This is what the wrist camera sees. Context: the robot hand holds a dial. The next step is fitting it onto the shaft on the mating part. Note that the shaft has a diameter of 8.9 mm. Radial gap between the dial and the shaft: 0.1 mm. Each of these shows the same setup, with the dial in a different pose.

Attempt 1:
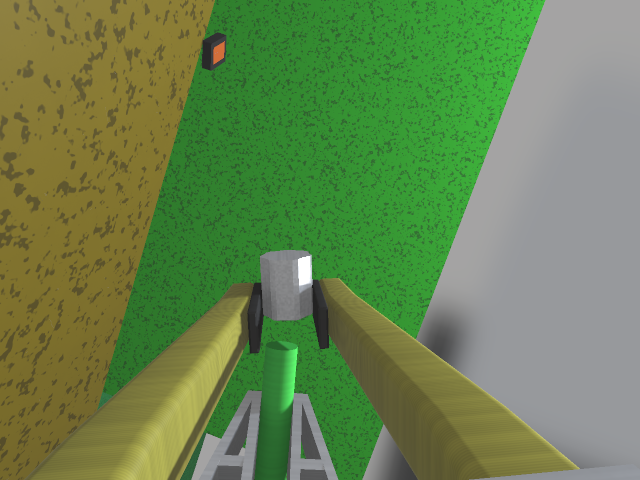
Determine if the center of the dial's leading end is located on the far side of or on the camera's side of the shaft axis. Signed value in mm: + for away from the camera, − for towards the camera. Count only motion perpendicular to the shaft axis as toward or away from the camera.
8
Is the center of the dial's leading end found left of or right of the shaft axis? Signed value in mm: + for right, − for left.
1
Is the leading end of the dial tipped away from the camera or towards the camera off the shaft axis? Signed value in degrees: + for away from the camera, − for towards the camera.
8
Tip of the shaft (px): [281, 345]

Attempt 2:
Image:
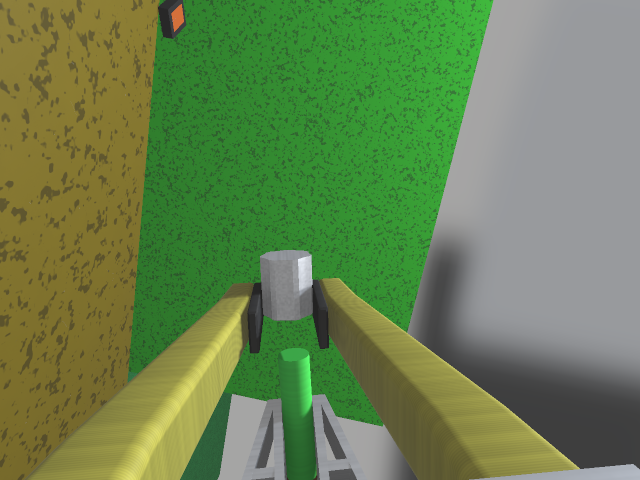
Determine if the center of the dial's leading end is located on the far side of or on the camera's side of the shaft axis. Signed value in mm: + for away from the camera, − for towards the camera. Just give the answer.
6
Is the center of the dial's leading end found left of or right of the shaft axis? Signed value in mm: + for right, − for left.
-1
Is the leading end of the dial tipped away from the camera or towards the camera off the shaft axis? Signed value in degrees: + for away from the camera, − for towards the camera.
1
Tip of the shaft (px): [293, 354]

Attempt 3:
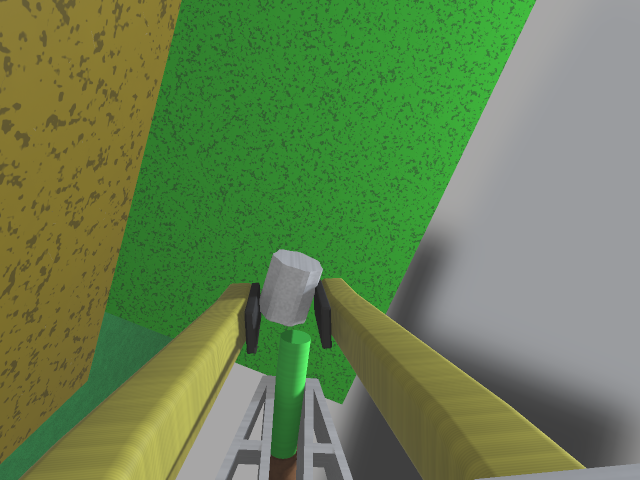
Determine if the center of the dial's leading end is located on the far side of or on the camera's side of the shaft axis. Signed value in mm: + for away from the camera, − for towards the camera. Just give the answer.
4
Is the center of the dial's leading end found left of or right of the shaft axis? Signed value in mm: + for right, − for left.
-5
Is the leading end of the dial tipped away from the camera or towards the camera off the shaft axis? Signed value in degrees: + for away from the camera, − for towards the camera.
4
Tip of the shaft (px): [295, 336]

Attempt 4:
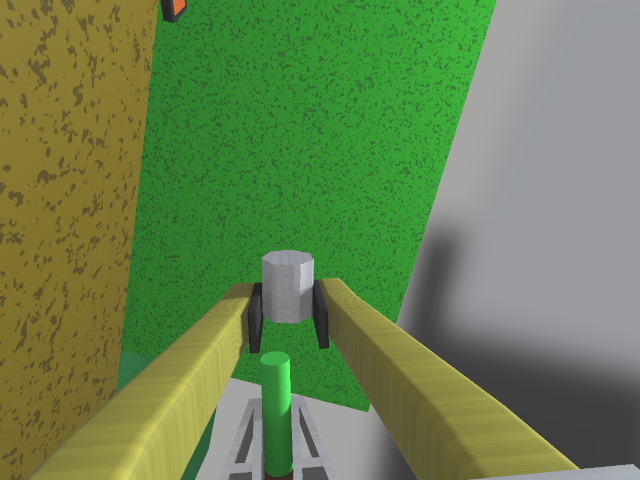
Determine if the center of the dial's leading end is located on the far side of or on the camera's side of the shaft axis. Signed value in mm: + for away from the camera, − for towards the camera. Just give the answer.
-1
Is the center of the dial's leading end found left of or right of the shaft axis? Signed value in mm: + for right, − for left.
4
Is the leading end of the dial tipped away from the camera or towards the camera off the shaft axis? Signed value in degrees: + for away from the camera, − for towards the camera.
4
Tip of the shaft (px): [274, 358]

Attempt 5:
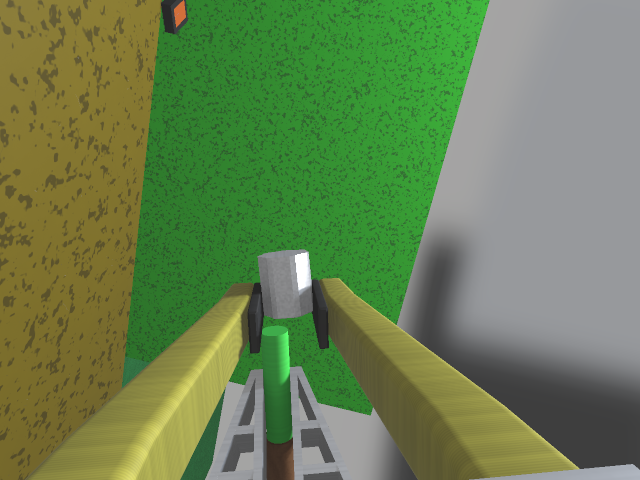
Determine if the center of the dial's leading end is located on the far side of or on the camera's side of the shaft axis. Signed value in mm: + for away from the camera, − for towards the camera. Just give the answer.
-12
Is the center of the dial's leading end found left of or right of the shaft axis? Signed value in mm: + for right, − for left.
5
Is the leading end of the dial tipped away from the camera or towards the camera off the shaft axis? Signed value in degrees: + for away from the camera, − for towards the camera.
-4
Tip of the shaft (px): [274, 330]

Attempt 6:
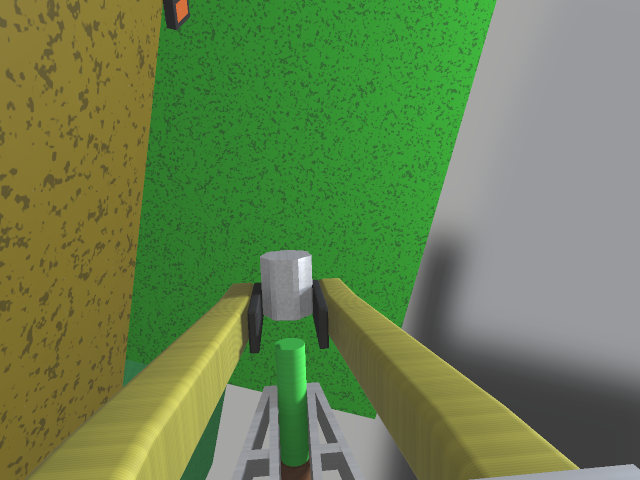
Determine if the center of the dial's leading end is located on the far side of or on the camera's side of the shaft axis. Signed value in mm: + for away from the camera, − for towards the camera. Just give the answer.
0
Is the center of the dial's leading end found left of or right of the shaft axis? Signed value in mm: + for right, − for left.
0
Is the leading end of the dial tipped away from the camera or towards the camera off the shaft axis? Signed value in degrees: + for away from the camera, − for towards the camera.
0
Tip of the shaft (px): [289, 343]

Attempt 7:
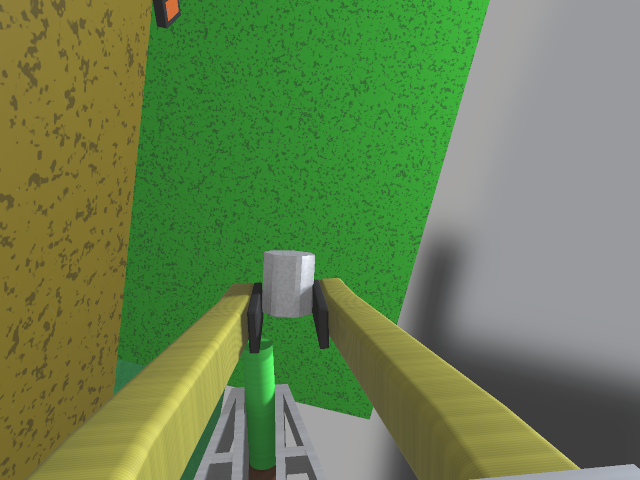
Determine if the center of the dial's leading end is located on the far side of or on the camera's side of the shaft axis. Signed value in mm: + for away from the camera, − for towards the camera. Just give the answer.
1
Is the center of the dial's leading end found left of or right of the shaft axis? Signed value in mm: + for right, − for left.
9
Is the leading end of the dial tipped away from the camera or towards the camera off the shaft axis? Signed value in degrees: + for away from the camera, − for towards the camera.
-5
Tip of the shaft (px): [257, 344]

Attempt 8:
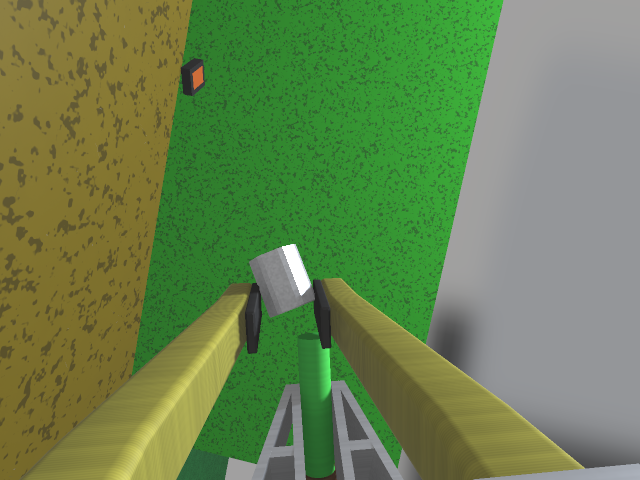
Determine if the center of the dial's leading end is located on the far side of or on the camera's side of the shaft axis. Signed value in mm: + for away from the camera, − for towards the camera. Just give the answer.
4
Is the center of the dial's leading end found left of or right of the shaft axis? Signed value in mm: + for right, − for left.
-5
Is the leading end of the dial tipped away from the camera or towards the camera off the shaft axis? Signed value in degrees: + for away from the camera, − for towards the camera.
-7
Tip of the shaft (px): [313, 336]
